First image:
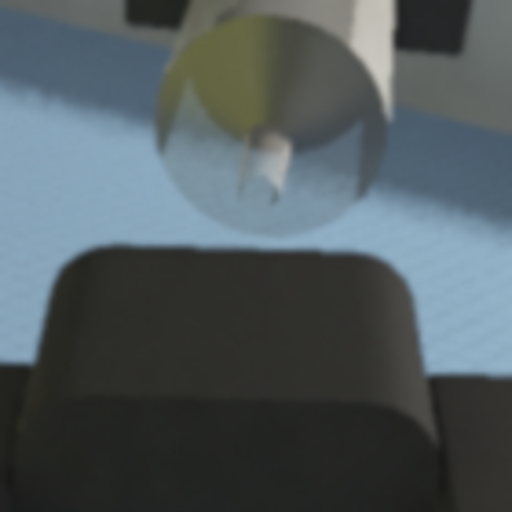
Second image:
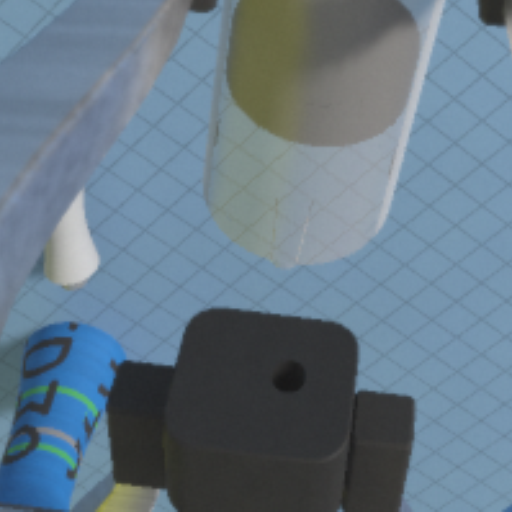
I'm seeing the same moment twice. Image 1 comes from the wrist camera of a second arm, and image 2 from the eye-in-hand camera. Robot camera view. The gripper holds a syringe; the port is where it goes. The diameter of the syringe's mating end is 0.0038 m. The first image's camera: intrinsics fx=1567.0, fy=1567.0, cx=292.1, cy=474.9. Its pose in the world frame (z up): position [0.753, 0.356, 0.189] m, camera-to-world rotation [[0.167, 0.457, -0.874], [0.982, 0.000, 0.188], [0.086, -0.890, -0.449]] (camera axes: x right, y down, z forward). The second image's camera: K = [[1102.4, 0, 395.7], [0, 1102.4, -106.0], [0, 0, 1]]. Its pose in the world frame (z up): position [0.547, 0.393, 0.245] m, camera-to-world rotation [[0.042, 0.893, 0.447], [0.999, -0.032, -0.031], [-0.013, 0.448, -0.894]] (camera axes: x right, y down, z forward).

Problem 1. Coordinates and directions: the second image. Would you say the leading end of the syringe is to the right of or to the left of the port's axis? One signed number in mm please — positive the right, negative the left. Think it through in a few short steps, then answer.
Leading end at (284, 257), port at (288, 376)
Gap along the axis ≈ 25.7 mm
Pushed straight in, it lands at (276, 385)
Its miss has a component of 11.6 px to the left
Scale that way ≈ 8.06 px/mm
Offset = 11.6 / 8.06 = 1.4 mm
=> -1.4

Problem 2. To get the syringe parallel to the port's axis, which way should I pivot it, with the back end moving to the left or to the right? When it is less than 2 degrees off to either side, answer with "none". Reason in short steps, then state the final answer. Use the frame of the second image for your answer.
Leading end at (284, 257)
30 mm back along its center line: (321, 62)
If it were straight, that would be at (295, 61)
The difference has a component of 25.8 px to the right
At about 10.57 px/mm, that's 25.8 / 10.57 = 2.4 mm
Its back end leans asin(2.4 / 30) = 5° that way, so its leading end points to the left
=> left

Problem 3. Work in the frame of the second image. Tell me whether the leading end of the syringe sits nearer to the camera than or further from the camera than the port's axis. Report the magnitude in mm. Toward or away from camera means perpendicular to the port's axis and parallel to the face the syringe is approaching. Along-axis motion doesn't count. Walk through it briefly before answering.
The second image: leading end at (284, 257), port at (288, 376)
The first image: leading end at (258, 193), port at (276, 388)
Let g be the gap along the axis, d the offset away from the second image's camera, and s the offset to the right in the second image
s ≈ -1.4 mm
In the second image it looks 12.0 mm out along the axis: 0.51 g + 0.86 d + 0.01 s = 12.0
In the first image it looks 15.1 mm out along the axis: 0.54 g - 0.83 d - 0.12 s = 15.1
Solving: g = 25.7 mm, d = -1.3 mm
=> 1.3 mm nearer
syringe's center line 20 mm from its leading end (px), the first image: (277, 97)
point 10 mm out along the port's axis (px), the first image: (275, 311)
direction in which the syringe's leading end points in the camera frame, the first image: [-0.07, 0.57, -0.82]
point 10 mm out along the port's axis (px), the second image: (291, 330)
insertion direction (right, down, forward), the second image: [-0.09, 0.81, 0.58]
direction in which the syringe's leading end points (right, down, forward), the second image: [-0.18, 0.80, 0.57]
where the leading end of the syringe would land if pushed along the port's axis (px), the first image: (257, 369)

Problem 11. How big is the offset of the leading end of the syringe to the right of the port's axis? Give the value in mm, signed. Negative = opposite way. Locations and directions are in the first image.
-1.3

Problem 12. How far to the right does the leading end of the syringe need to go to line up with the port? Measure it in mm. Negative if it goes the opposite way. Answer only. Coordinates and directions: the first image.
1.3
